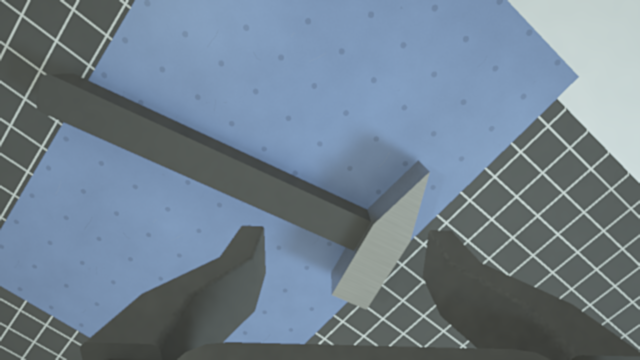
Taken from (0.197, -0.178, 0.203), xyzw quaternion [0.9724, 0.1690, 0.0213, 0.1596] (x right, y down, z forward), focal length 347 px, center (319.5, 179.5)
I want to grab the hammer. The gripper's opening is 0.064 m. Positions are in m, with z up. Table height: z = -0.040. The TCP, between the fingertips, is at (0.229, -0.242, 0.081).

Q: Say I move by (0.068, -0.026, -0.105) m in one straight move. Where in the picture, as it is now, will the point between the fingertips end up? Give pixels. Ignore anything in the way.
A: (412, 235)

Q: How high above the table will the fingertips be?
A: 0.016 m

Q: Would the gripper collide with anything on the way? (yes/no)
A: yes

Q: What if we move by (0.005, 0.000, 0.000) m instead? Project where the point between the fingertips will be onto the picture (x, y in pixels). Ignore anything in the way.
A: (357, 257)

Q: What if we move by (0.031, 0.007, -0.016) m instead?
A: (414, 244)

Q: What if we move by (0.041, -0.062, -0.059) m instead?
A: (365, 305)

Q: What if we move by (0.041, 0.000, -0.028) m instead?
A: (420, 248)
